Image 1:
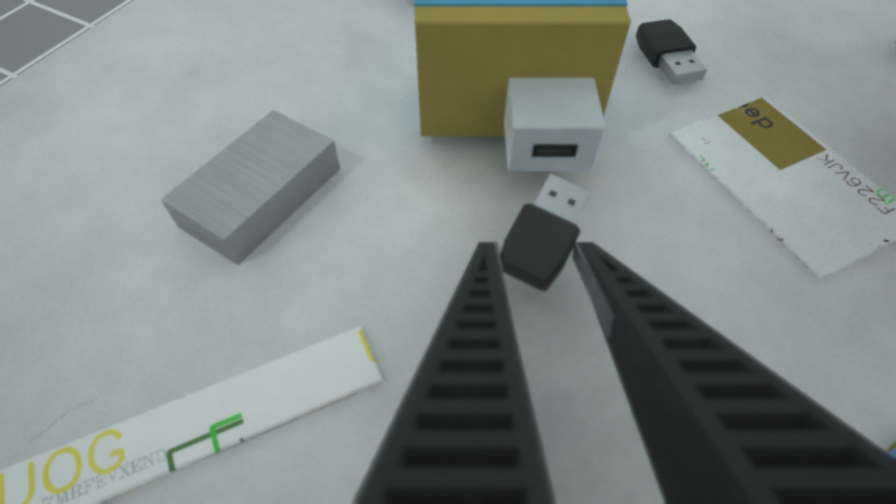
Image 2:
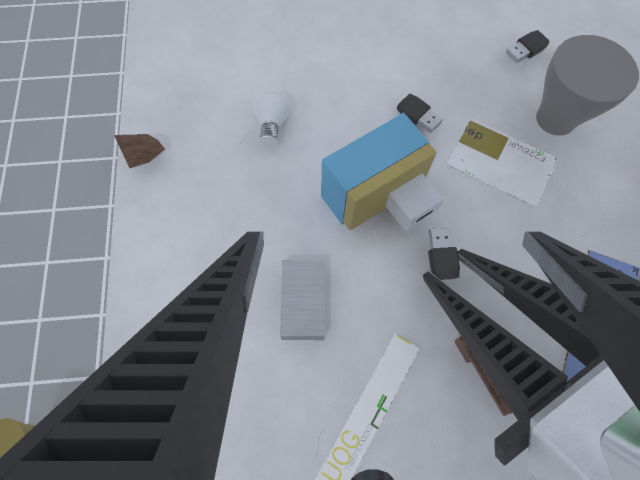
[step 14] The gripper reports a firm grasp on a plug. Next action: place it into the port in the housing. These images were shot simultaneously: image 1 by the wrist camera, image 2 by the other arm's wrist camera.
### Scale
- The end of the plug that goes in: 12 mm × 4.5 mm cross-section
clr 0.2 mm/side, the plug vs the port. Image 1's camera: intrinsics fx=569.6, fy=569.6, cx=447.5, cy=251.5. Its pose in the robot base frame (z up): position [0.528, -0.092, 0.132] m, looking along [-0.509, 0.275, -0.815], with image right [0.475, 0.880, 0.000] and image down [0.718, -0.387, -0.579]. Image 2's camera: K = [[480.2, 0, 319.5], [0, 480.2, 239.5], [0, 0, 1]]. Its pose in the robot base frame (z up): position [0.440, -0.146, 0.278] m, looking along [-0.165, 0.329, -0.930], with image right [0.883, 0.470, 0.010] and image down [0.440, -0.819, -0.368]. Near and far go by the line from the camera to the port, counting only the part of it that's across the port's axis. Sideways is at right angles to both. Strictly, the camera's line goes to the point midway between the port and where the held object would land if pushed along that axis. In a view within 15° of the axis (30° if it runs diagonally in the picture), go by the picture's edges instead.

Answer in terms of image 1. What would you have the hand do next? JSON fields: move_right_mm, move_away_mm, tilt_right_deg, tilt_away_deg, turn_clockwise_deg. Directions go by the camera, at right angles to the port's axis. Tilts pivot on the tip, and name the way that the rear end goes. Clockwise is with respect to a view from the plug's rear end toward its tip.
{"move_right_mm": -2.2, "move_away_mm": -3.2, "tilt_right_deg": 29, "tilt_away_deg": -1, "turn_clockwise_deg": -4}
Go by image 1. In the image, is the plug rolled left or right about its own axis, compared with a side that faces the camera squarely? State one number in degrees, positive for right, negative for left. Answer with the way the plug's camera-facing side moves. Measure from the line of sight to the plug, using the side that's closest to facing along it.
-3
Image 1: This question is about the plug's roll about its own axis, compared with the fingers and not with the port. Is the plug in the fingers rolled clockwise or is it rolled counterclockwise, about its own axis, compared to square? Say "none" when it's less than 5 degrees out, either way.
none
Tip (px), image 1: [568, 186]
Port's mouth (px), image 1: [554, 150]
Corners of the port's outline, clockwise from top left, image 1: [533, 144], [578, 144], [575, 156], [531, 156]
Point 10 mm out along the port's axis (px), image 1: [558, 177]
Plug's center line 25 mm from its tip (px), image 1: [530, 260]
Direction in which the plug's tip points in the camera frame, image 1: [0.47, -0.80, 0.38]
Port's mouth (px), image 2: [424, 215]
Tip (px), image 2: [439, 229]
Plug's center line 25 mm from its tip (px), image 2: [445, 270]
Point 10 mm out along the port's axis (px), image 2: [435, 228]
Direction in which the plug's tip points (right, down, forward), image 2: [-0.09, -0.97, 0.23]
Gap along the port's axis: 10.9 mm
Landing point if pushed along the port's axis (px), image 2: [427, 215]
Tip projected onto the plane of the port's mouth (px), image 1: [564, 157]
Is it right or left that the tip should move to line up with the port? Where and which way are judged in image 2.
Left
